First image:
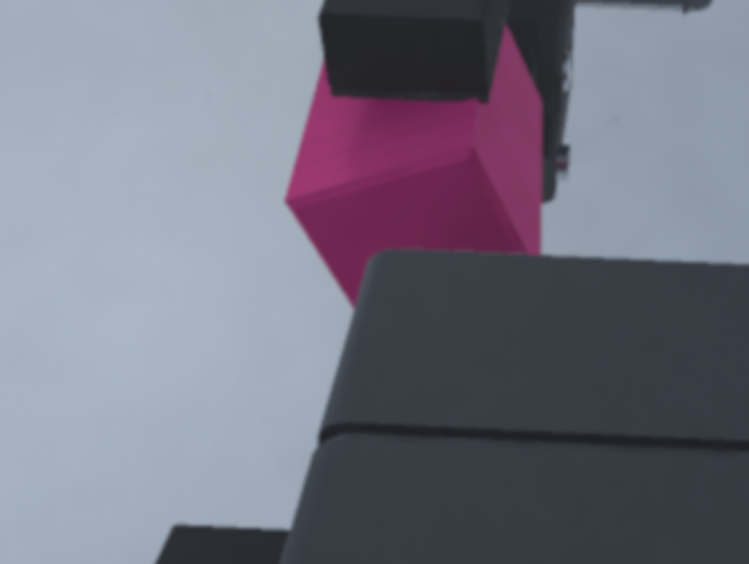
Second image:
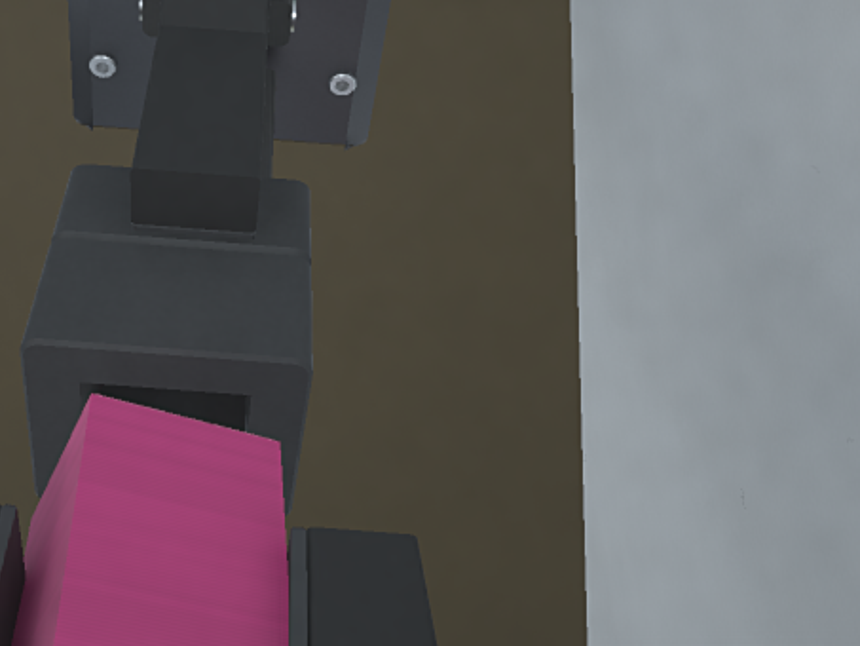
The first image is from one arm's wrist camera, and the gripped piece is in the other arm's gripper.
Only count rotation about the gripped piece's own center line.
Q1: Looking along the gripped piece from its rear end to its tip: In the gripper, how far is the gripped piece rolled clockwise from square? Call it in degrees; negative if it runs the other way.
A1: 19

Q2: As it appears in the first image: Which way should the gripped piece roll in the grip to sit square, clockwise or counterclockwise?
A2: clockwise
